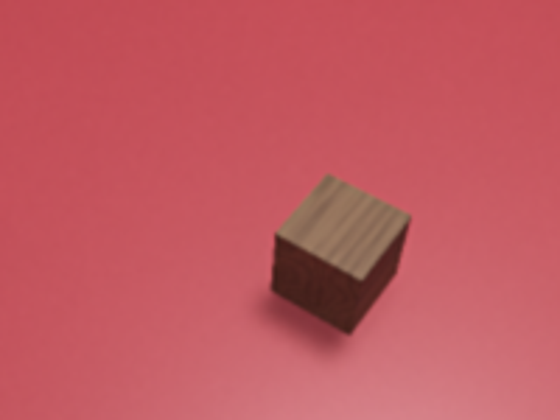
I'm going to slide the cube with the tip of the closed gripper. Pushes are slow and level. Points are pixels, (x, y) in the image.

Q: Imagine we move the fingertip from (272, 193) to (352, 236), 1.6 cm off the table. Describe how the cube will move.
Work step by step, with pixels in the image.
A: In the image, it goes mostly right.
The center of mass is at (338, 254).
The push's line passes above the center of mass.
Pushing right, above the center of mass, turns it clockwise.
Answer: It slides, and turns clockwise by about 45° (seen from above).
